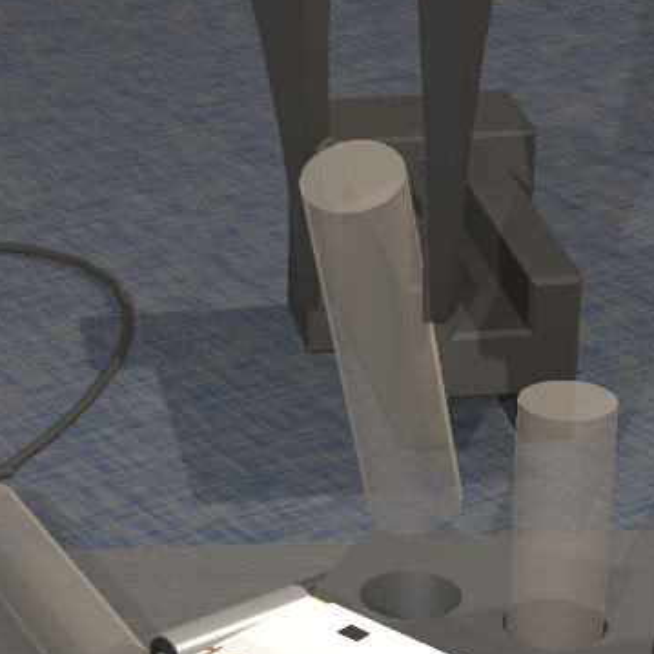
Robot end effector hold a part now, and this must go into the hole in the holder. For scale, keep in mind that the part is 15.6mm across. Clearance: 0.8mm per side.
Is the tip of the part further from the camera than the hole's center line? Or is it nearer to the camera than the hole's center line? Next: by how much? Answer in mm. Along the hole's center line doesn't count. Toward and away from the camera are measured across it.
further, 1.3 mm

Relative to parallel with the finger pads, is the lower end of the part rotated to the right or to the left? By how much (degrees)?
0.0 degrees

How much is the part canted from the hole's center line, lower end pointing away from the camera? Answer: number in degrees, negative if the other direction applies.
22.8

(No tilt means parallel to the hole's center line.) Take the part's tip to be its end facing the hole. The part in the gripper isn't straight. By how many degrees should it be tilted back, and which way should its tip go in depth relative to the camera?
22.8°, tip toward the camera

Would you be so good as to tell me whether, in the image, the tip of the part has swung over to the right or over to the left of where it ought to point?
It has swung 8.3° over to the right.

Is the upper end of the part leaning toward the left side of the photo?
Yes
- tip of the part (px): [415, 502]
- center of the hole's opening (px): [410, 594]
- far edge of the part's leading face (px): [414, 470]
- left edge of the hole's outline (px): [359, 593]
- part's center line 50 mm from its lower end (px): [374, 288]
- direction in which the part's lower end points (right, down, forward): [0.21, 0.65, 0.73]
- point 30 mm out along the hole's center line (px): [415, 433]
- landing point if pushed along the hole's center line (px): [412, 591]
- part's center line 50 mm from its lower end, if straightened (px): [424, 218]
